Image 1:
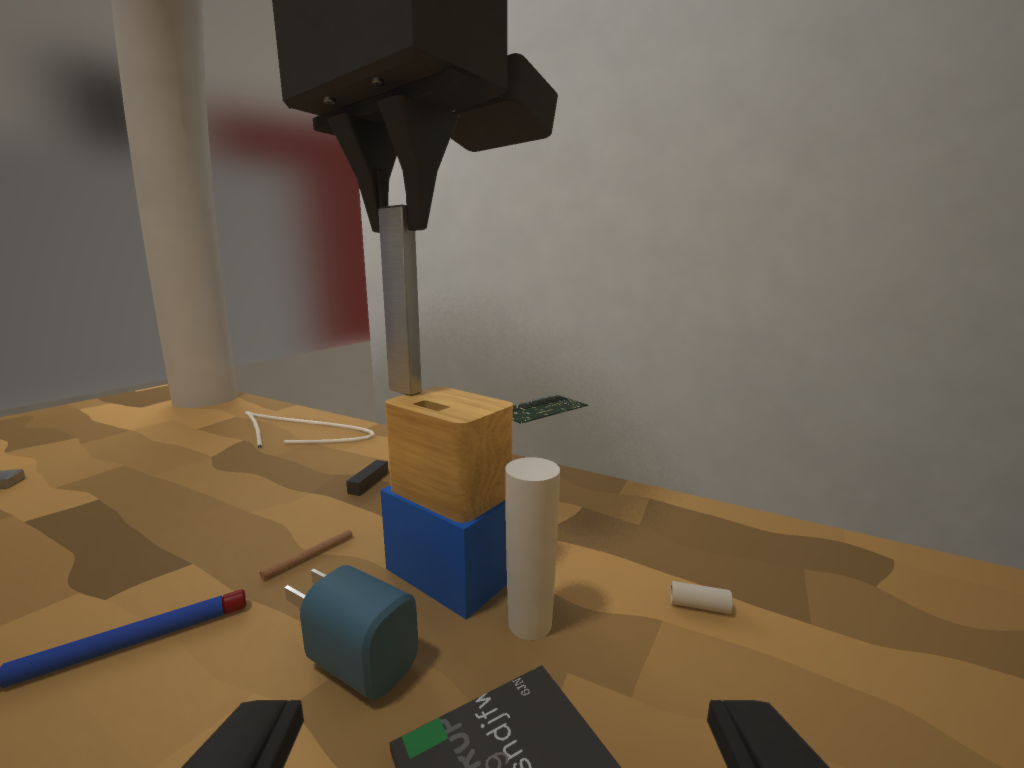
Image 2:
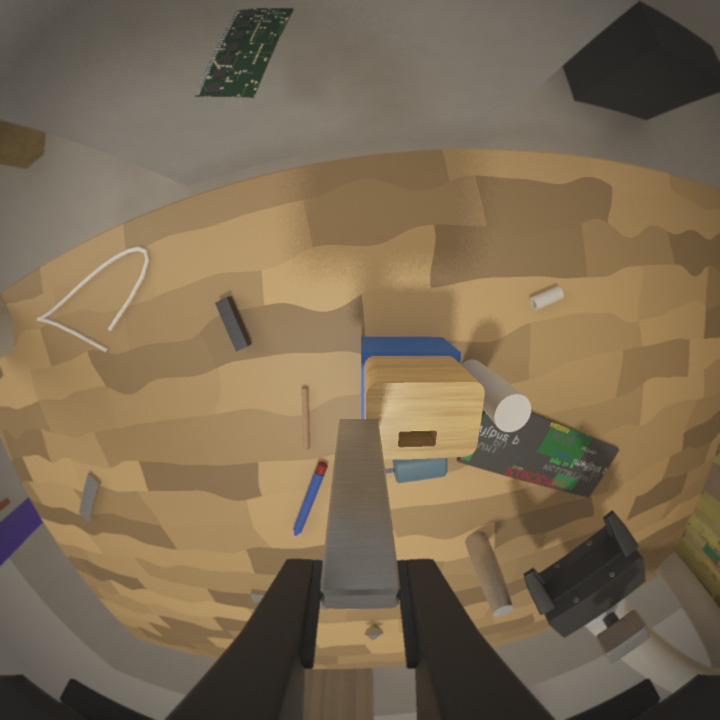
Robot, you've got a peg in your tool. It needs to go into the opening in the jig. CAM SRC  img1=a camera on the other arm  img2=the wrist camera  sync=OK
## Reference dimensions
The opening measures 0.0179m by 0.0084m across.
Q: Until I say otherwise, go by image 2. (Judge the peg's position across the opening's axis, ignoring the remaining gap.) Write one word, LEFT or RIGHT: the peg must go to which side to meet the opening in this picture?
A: RIGHT
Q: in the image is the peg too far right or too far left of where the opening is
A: too far left
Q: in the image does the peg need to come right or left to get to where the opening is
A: right
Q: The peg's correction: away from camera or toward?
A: Away from the camera.
